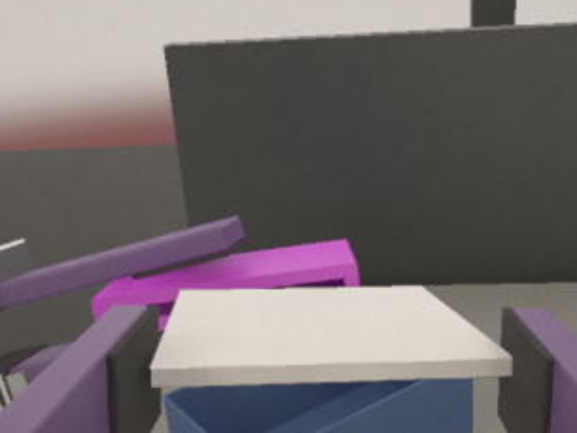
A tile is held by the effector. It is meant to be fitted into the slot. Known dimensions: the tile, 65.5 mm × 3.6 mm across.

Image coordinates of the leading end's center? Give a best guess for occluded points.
(303, 294)
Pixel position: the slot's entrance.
(227, 301)
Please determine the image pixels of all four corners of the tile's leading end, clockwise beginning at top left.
(180, 290), (421, 286), (420, 299), (180, 303)
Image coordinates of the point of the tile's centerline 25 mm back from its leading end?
(311, 314)
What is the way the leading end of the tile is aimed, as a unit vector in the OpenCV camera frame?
[-0.12, -0.13, 0.98]
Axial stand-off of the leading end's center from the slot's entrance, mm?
Unclear from nearly end-on: roughly 1 to 24 mm. A side view would settle it.
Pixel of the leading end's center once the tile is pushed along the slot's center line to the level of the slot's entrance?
(302, 291)
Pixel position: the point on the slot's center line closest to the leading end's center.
(226, 305)
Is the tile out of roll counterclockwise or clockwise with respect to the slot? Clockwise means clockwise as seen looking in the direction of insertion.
Clockwise
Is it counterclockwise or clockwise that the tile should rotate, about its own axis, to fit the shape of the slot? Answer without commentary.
Counterclockwise
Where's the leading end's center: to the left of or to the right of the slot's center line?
Right
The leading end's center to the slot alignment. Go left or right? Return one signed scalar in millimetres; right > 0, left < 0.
-20.8
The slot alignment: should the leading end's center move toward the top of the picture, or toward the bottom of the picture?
Down
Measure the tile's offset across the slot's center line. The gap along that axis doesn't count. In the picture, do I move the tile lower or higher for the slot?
Move it lower in the picture.
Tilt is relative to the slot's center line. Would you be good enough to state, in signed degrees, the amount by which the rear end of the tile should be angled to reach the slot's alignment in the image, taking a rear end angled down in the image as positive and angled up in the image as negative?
+2°
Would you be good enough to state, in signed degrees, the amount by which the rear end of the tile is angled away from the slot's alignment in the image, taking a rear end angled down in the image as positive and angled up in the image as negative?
-2°
